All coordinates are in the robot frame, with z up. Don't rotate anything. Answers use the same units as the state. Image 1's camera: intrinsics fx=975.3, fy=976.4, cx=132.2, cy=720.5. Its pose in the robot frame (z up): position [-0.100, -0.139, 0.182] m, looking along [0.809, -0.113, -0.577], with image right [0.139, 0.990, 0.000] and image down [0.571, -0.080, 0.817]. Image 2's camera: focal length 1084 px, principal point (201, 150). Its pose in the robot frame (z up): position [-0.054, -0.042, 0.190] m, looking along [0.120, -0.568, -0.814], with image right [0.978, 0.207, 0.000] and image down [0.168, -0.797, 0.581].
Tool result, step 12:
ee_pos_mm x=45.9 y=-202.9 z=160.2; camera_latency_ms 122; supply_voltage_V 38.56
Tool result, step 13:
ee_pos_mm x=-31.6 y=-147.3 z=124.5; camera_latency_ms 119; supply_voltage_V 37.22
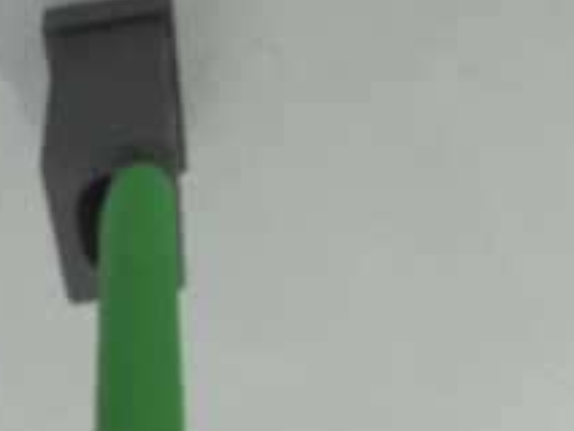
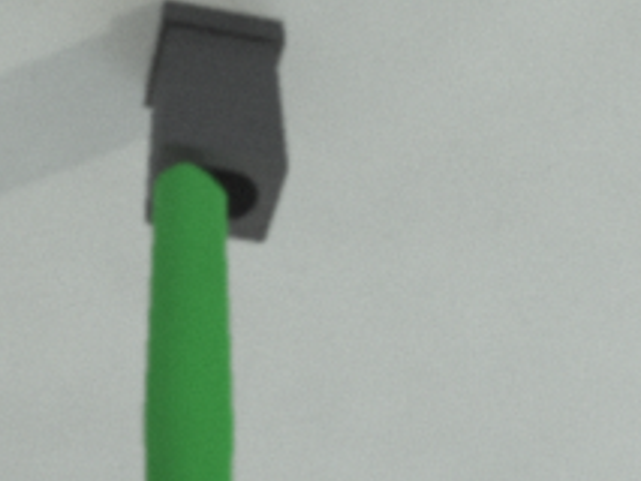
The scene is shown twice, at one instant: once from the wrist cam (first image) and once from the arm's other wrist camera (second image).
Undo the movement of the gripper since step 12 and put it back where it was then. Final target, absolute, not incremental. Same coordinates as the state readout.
x=45.9 y=-202.9 z=160.2

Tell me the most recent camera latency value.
119 ms

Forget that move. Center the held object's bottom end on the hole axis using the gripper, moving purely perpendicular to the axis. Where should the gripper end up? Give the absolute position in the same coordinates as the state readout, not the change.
x=-26.5 y=-150.9 z=124.5
